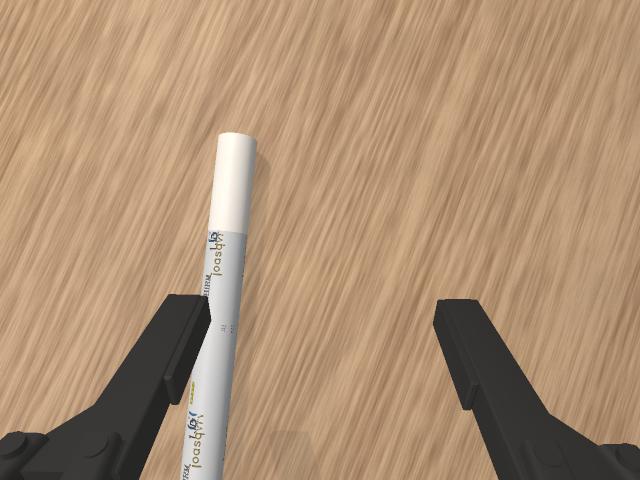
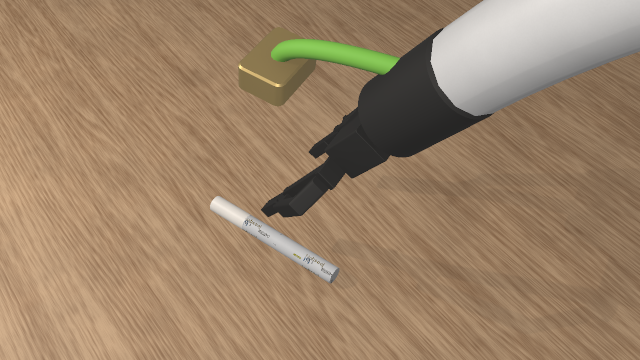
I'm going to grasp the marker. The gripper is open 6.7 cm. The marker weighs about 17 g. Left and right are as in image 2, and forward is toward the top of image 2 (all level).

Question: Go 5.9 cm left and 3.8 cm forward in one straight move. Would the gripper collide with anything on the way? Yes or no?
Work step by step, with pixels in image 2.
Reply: Path of the gripper's tip: (292, 179) to (231, 148)
Height above the table: 5.0 cm to 5.0 cm
Nothing is in the way.
Answer: No
